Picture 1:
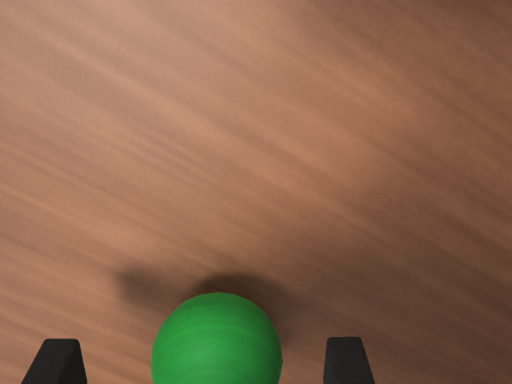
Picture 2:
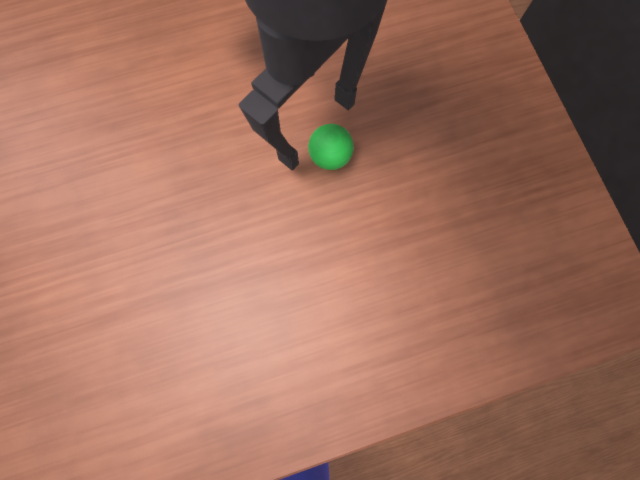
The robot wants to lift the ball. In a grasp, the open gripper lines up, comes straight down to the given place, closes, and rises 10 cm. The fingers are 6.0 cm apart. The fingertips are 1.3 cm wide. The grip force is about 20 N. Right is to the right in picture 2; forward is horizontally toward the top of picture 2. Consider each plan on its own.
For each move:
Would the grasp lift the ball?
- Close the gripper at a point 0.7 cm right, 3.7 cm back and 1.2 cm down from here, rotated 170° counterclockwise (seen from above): No
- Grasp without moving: No
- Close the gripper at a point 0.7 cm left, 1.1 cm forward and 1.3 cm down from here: No
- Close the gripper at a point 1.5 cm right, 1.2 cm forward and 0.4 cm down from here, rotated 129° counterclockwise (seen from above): No
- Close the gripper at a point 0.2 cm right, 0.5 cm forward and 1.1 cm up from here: No
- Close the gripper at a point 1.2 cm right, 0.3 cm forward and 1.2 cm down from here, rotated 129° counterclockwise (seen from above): Yes
